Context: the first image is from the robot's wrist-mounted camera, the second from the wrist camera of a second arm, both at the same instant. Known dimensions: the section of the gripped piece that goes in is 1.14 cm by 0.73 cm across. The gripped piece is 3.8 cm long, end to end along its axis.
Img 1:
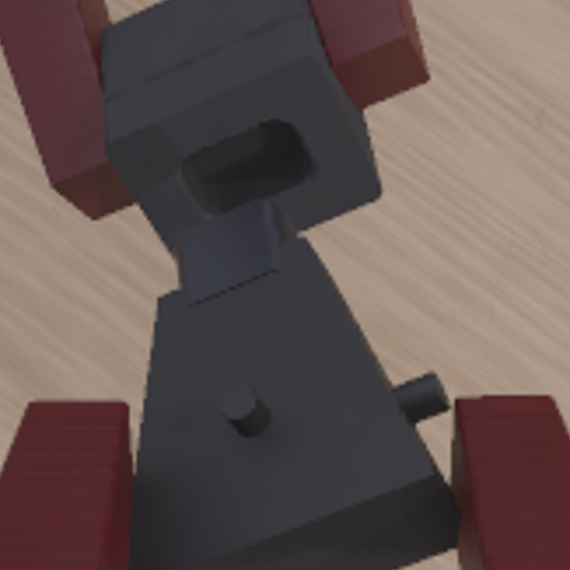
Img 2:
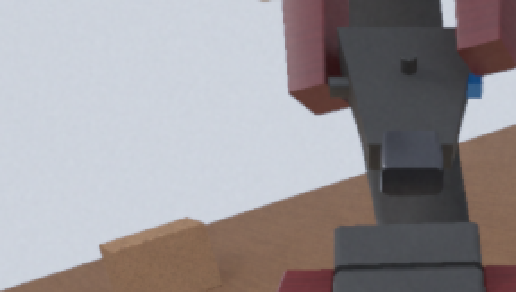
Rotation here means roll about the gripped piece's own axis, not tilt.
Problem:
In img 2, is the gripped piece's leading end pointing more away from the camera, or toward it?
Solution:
Toward
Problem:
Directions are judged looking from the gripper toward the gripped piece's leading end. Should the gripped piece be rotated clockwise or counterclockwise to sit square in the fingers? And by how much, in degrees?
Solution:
Clockwise, 23°
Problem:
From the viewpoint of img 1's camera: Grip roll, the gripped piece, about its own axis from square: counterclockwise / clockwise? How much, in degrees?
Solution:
Counterclockwise, 23°
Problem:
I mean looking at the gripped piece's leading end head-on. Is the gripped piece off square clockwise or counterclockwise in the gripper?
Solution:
Clockwise
